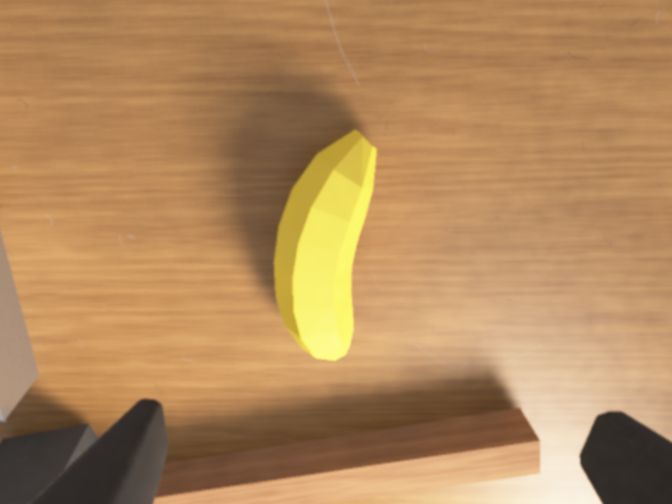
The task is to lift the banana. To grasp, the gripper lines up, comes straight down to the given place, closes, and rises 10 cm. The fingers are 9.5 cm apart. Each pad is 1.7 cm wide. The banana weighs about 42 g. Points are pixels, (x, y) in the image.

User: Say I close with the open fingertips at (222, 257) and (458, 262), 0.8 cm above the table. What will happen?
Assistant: It's held firmly, and lifts cleanly.
